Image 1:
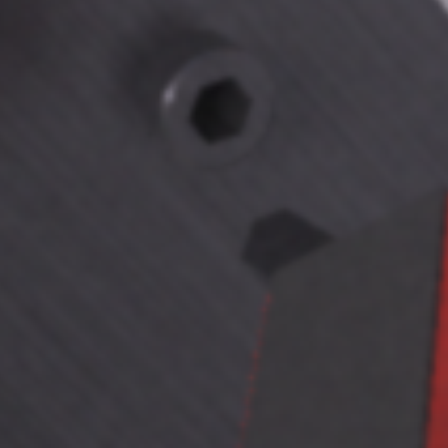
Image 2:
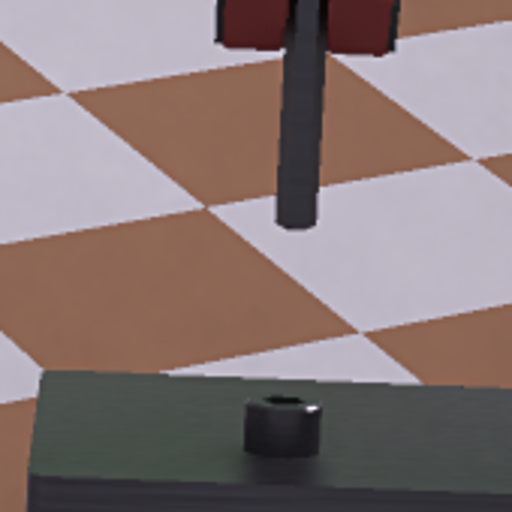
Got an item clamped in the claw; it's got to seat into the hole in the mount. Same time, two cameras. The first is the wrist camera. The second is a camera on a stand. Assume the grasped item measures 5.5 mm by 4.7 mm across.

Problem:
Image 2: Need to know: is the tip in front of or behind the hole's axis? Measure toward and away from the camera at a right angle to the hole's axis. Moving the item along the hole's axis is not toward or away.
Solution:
Behind

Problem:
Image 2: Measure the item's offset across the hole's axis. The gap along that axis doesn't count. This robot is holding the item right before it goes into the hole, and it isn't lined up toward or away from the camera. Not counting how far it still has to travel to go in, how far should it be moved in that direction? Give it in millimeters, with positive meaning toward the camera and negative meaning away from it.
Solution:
+5.2 mm

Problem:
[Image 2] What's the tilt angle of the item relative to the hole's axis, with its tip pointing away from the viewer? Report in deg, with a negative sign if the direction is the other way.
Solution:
4

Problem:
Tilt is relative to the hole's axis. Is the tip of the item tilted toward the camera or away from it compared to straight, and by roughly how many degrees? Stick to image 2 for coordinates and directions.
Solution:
Away from the camera, 4°
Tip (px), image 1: (272, 244)
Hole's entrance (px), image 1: (220, 110)
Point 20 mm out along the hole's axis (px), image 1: (315, 185)
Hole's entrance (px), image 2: (284, 400)
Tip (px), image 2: (295, 226)
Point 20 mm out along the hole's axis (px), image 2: (291, 249)
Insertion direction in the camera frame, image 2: [-0.06, 0.99, 0.14]
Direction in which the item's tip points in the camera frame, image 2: [-0.07, 0.98, 0.21]
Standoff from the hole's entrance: 22.2 mm
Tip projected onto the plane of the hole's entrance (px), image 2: (287, 392)
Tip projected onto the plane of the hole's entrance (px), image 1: (170, 154)

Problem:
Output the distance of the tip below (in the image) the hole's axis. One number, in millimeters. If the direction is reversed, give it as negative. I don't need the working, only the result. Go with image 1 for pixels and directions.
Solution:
2.9

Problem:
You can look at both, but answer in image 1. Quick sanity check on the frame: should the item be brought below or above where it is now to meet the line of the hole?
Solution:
Above
